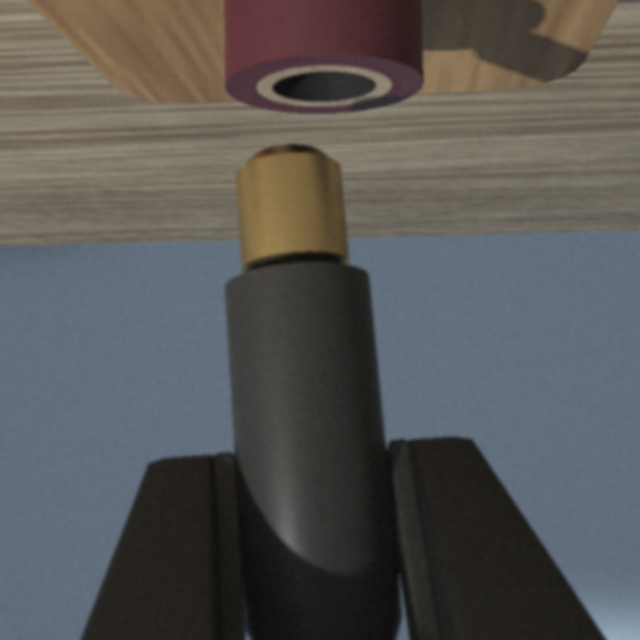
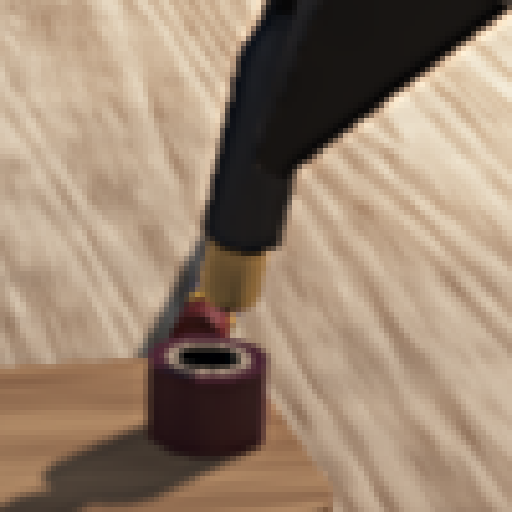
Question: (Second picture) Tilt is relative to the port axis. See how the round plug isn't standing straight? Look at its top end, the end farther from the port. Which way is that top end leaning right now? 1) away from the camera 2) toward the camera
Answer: 2

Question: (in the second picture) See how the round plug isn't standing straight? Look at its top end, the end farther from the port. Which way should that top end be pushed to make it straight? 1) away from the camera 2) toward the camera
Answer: 1

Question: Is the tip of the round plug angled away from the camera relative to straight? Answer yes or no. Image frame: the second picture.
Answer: yes

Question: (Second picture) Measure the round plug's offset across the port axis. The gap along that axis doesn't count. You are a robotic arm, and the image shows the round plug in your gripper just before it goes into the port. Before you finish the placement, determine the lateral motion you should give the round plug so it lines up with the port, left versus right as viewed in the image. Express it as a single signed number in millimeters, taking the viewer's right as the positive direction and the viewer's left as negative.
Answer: -3.0 mm

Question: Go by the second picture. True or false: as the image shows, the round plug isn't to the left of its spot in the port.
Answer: True

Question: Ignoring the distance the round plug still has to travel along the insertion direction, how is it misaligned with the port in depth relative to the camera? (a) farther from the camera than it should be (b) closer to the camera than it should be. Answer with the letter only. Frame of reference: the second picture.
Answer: a

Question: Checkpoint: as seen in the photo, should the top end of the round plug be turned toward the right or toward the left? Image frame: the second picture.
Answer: left

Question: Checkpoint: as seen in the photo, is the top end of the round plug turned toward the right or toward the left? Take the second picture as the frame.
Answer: right
